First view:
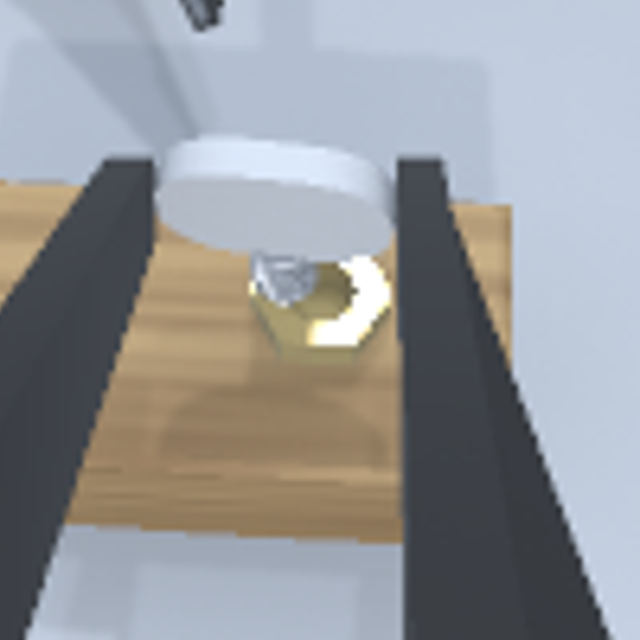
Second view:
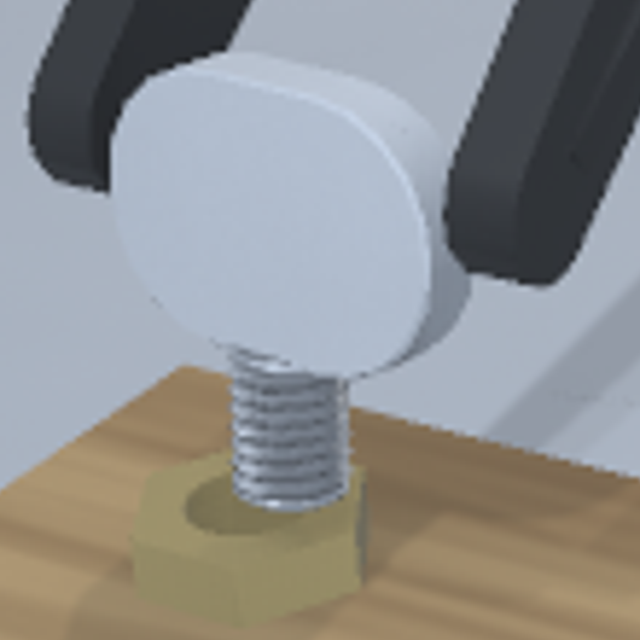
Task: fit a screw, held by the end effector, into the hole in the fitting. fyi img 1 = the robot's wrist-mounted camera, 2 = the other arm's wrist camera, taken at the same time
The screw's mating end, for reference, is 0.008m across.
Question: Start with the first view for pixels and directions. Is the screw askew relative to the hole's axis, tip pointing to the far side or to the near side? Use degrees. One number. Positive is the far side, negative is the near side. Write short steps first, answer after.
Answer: Tip at [285, 275]
20 mm back along its center line: [275, 196]
If it were straight, that would be at [279, 179]
The difference has a component of 16.9 px to the near side
At about 7.54 px/mm, that's 16.9 / 7.54 = 2.2 mm
Its tail end leans asin(2.2 / 20) = 6° that way, so its tip points to the far side
=> 6
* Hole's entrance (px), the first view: [320, 290]
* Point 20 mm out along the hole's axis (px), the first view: [317, 197]
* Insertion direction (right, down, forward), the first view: [-0.02, 0.63, 0.78]
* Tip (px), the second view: [291, 487]
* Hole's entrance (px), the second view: [249, 501]
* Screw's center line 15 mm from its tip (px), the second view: [287, 275]
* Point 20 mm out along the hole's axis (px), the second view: [216, 233]
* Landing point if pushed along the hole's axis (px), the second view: [295, 519]
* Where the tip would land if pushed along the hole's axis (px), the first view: [286, 285]
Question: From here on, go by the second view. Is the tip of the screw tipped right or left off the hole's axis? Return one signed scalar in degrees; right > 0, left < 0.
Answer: -5
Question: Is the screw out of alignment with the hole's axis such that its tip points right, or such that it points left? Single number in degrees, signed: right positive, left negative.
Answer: -5
